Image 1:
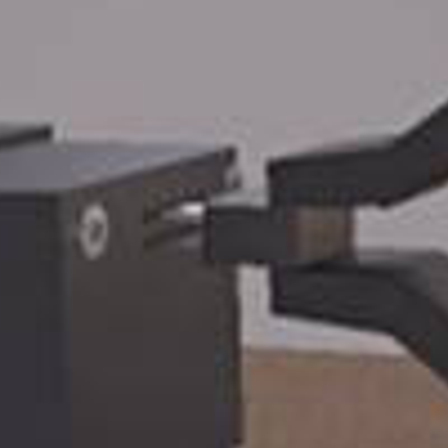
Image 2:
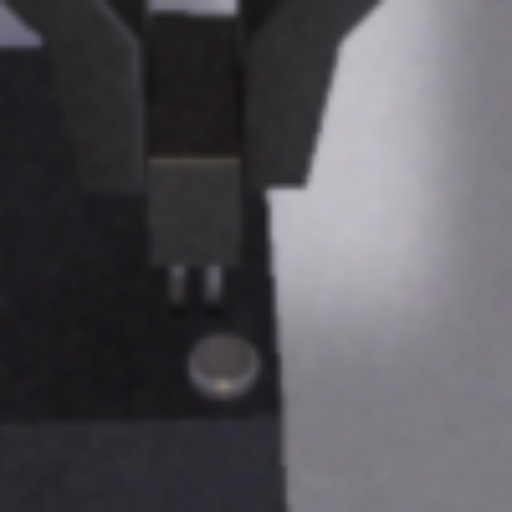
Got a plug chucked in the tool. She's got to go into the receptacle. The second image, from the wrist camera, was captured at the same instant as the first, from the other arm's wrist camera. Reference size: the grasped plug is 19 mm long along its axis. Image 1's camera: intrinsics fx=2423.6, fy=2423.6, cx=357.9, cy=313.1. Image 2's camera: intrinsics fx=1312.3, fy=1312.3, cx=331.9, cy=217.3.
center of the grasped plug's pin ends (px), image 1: (190, 222)
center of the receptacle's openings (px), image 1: (175, 221)
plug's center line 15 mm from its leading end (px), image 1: (295, 225)
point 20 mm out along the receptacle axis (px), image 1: (316, 226)
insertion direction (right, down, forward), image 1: [-0.94, -0.04, 0.33]
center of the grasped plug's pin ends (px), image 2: (194, 231)
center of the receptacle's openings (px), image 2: (195, 245)
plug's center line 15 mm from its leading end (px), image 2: (194, 118)
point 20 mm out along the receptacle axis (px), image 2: (194, 93)
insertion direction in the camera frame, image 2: [-0.07, 0.71, 0.70]
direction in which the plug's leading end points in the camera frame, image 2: [-0.07, 0.71, 0.70]
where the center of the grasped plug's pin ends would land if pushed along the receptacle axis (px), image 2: (194, 246)
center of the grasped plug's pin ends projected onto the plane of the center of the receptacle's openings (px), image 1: (175, 221)
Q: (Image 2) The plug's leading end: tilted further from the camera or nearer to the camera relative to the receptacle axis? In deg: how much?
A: 0°
